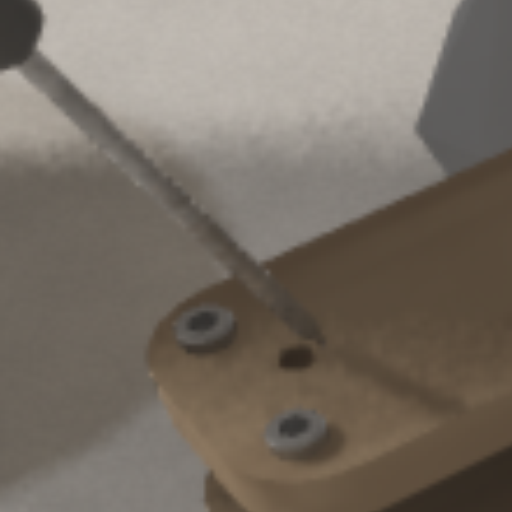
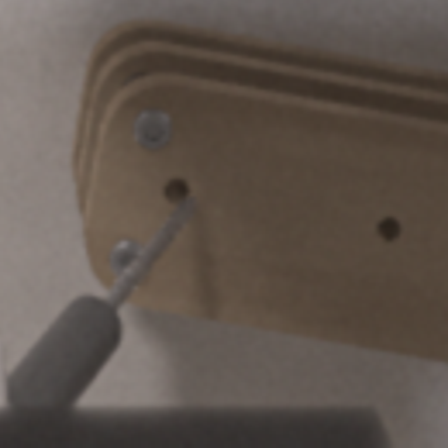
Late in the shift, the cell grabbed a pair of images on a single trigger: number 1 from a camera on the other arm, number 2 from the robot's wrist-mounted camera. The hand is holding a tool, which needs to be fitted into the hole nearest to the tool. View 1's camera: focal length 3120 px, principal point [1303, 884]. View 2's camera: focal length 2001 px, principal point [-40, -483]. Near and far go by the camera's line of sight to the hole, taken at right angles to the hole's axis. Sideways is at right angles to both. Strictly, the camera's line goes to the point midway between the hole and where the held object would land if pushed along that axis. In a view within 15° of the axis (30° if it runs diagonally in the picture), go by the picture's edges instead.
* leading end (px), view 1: [324, 344]
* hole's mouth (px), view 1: [297, 357]
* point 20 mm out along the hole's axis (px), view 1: [220, 145]
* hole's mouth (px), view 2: [177, 191]
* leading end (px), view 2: [195, 197]
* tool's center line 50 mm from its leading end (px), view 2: [58, 369]
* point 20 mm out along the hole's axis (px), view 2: [197, 253]
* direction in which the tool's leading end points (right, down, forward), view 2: [0.37, -0.01, 0.93]
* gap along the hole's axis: 0.2 mm
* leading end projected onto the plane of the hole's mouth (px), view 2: [195, 197]
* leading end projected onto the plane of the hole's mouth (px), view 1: [325, 346]

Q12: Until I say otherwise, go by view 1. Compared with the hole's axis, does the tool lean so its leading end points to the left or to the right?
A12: right

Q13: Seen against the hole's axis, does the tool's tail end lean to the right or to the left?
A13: left

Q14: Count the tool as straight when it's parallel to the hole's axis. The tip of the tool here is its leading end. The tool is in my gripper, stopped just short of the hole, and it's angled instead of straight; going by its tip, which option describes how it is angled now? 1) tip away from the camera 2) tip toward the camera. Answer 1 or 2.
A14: 1

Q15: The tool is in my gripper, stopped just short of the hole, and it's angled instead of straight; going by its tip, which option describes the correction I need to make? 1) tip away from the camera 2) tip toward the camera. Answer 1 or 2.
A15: 2

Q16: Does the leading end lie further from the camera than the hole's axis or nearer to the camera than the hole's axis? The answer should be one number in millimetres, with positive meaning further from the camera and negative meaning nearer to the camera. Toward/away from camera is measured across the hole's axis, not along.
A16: 0.3

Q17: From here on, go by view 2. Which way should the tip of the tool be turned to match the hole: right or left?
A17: Left

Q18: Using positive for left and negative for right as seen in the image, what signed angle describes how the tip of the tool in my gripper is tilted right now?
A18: -21°
